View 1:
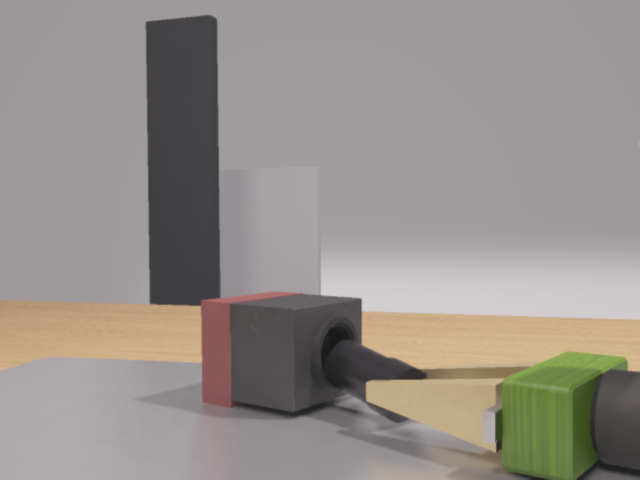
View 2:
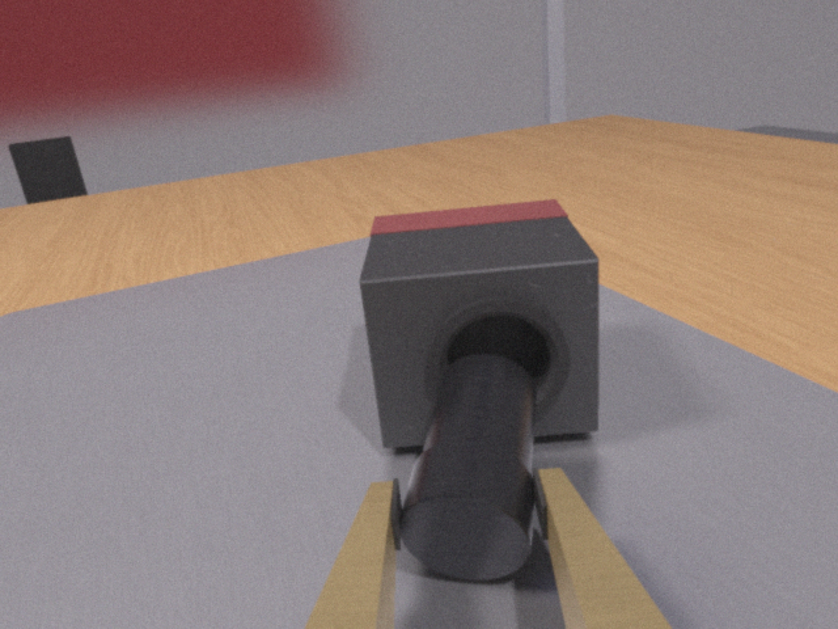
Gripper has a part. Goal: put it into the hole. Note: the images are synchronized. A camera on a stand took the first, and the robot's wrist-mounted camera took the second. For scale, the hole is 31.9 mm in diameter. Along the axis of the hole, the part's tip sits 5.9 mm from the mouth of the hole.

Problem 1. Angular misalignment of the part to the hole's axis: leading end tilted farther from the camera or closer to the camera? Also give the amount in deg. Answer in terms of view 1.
farther, 9°
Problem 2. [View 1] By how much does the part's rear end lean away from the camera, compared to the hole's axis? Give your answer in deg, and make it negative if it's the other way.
-9
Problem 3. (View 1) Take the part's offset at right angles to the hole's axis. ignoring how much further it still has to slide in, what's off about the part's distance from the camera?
it's too close
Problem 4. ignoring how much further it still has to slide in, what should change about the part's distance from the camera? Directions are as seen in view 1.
make it farther
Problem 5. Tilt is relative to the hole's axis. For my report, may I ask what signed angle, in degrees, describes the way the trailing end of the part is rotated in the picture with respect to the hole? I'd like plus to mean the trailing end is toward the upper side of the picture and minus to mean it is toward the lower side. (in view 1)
-14°
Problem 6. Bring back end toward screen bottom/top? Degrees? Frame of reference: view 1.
Toward screen top, 14°
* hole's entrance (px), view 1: [338, 352]
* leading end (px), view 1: [343, 362]
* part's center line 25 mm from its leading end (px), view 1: [372, 377]
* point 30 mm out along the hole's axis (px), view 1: [381, 357]
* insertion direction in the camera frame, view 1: [-0.80, -0.01, 0.60]
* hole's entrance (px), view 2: [498, 366]
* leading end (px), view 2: [487, 391]
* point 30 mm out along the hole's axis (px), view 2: [510, 420]
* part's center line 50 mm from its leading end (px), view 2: [464, 534]
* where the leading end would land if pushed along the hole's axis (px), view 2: [486, 382]
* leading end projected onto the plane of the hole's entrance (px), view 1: [334, 361]
